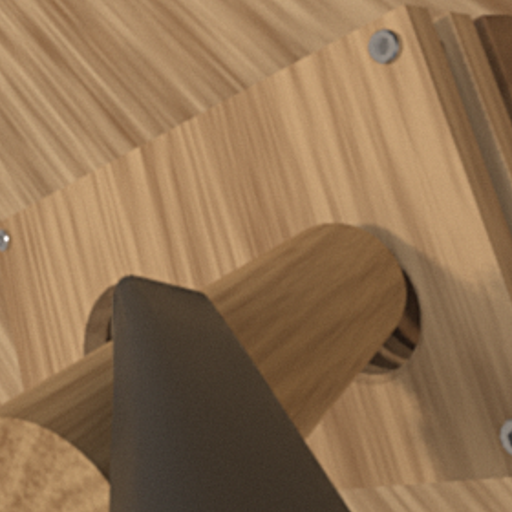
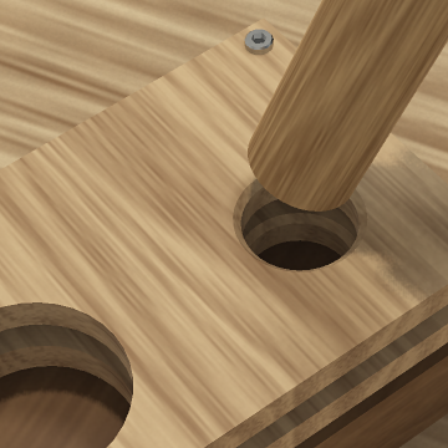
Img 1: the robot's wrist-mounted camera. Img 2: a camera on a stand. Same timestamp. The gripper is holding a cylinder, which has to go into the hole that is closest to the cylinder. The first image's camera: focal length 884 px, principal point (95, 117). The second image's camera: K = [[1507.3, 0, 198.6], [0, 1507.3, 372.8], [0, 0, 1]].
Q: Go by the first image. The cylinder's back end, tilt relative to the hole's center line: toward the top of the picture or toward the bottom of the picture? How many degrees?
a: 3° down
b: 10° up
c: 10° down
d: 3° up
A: c
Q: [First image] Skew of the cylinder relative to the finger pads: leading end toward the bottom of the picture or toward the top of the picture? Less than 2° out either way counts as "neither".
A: down
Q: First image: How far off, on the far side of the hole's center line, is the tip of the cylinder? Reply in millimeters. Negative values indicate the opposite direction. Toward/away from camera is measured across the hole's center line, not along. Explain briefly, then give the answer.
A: The first image: leading end at (338, 286), hole at (358, 310)
The second image: leading end at (302, 165), hole at (299, 217)
Let g be the gap along the axis, d the offset away from the first image's camera, and s the offset downward in the first image
s ≈ -4.5 mm
In the first image it looks 2.0 mm out along the axis: 0.59 g + 0.81 d + 0.02 s = 2.0
In the second image it looks 9.9 mm out along the axis: 0.62 g - 0.47 d - 0.63 s = 9.9
Solving: g = 8.6 mm, d = -3.7 mm
=> -3.7
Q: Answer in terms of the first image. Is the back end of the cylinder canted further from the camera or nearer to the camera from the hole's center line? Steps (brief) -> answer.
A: Leading end at (338, 286)
50 mm back along its center line: (225, 382)
If it were straight, that would be at (113, 328)
The difference has a component of 80.1 px nearer to the camera
At about 5.29 px/mm, that's 80.1 / 5.29 = 15.1 mm
Its back end leans asin(15.1 / 50) = 18° that way, so its leading end points further from the camera
=> nearer
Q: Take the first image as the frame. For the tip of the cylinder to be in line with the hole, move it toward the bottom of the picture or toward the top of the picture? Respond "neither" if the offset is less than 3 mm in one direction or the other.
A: down
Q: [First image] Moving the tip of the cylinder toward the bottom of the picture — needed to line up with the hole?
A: yes
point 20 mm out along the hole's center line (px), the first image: (285, 326)
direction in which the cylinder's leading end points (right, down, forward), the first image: [0.51, -0.07, 0.86]
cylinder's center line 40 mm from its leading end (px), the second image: (388, 14)
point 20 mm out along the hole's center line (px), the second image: (301, 149)
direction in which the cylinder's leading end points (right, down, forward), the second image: [-0.31, 0.53, 0.79]
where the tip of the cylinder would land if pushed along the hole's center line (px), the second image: (301, 194)
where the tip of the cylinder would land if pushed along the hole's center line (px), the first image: (368, 281)
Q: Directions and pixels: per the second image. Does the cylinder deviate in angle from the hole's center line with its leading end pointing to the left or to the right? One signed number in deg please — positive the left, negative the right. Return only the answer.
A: 21
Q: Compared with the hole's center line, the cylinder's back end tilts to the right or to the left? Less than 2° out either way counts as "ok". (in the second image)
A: right
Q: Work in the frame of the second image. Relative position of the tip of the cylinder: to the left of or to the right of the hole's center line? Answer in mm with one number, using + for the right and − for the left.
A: 0.2
